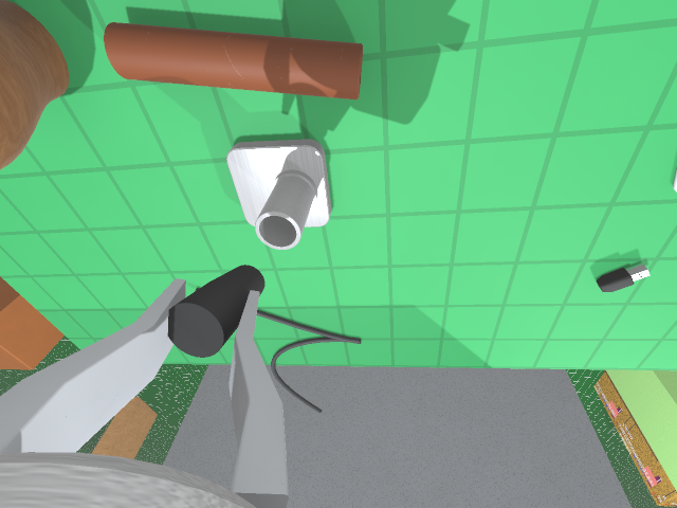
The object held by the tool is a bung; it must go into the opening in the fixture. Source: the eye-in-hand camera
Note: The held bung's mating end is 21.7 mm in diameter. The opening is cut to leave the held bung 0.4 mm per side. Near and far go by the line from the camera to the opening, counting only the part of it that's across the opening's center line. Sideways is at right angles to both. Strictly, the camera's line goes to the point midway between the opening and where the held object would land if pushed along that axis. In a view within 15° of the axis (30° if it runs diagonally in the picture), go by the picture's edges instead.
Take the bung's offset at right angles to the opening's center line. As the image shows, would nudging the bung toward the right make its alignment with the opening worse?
No
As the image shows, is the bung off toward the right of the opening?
No
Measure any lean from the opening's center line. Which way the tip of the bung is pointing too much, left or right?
It points too much to the right.
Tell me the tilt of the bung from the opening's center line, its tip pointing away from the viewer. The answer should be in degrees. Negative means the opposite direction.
15
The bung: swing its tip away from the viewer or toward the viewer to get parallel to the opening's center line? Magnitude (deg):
Toward, 15°
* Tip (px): (248, 281)
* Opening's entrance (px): (277, 231)
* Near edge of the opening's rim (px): (284, 218)
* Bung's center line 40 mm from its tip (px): (201, 324)
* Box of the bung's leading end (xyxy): [231, 264, 264, 296]
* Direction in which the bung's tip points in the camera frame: [0.15, -0.36, 0.92]
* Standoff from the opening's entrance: 44.0 mm
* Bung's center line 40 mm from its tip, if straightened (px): (216, 350)
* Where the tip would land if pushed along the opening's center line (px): (271, 230)
